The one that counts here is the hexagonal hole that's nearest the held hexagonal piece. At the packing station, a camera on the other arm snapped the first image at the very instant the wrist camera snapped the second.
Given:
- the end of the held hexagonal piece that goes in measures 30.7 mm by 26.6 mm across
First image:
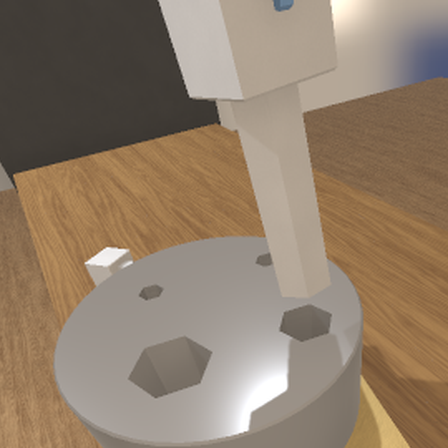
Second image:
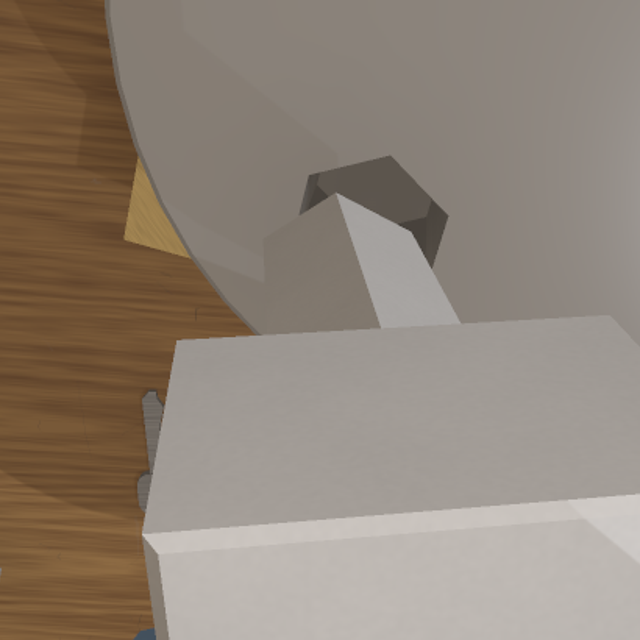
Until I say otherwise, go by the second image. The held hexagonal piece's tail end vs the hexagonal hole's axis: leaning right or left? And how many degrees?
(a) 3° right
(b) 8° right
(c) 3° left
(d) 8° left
b

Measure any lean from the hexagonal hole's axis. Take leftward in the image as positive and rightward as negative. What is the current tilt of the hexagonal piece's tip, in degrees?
8°

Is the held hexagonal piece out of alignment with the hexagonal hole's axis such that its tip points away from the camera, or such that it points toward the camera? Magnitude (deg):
Away, 4°

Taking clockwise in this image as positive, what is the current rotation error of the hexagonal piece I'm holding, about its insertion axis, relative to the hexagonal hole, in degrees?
-17°

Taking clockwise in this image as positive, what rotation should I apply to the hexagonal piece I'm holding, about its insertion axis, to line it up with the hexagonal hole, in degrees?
+17°
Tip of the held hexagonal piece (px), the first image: (304, 283)
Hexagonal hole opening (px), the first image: (305, 322)
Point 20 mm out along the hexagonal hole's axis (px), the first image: (303, 294)
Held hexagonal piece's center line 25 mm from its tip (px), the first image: (294, 239)
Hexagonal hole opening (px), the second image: (368, 234)
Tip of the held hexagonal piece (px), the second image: (339, 276)
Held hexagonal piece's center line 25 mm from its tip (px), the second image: (351, 321)
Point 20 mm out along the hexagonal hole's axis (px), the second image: (362, 264)
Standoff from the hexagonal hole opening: 30.0 mm
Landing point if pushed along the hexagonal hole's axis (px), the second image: (350, 230)
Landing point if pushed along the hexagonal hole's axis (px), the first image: (308, 325)
